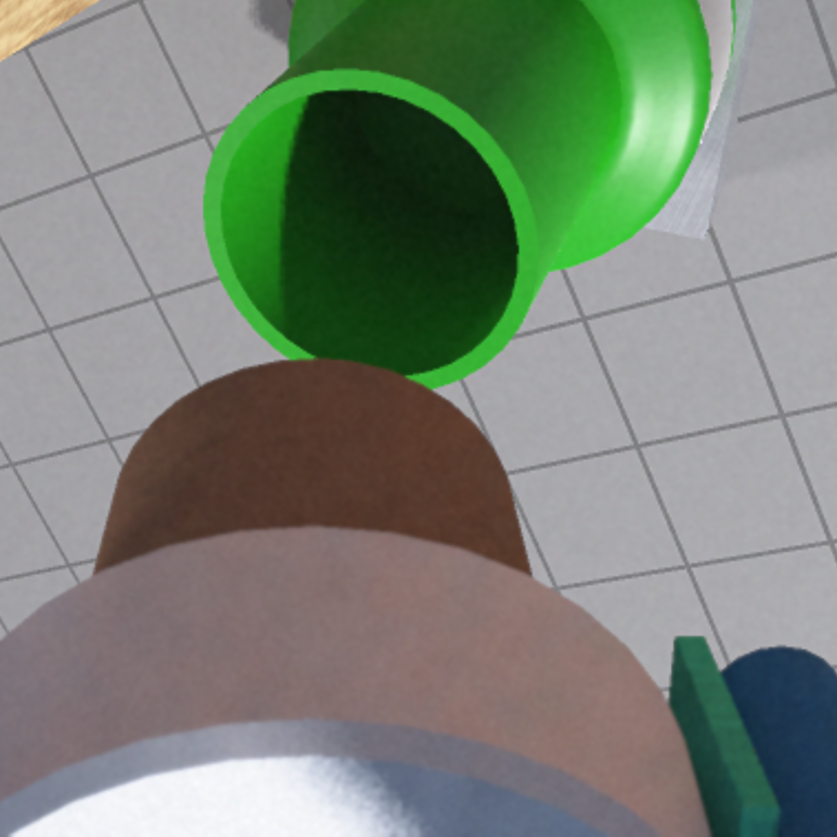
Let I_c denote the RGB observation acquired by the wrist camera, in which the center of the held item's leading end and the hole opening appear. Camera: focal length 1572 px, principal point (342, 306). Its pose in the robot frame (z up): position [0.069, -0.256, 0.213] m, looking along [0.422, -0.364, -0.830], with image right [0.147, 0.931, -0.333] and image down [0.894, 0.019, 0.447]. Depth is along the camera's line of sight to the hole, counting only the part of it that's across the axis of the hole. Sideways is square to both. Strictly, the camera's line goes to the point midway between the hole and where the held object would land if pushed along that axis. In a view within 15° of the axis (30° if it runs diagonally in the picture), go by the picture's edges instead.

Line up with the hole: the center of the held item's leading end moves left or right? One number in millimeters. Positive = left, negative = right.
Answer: 10
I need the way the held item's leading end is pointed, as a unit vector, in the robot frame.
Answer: [-0.07, -0.34, -0.94]
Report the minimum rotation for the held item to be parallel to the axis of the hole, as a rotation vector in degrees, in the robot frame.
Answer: [20, -4, 0]
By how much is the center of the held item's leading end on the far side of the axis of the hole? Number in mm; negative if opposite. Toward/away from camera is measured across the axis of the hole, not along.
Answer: -6
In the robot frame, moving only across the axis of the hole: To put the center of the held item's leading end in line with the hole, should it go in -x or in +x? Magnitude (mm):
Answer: 2 mm -x
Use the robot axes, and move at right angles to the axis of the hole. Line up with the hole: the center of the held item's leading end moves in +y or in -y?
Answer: -y
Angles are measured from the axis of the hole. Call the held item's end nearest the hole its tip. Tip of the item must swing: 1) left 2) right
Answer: 2
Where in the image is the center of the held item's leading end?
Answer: (313, 532)
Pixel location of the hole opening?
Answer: (365, 239)
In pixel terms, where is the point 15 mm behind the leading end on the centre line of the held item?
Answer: (312, 688)
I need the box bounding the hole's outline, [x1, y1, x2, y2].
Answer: [221, 89, 518, 375]
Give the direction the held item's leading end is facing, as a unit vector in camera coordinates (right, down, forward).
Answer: [-0.01, -0.48, 0.87]
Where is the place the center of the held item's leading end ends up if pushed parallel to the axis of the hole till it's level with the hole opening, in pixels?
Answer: (482, 256)
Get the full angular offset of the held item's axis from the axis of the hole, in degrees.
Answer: 20
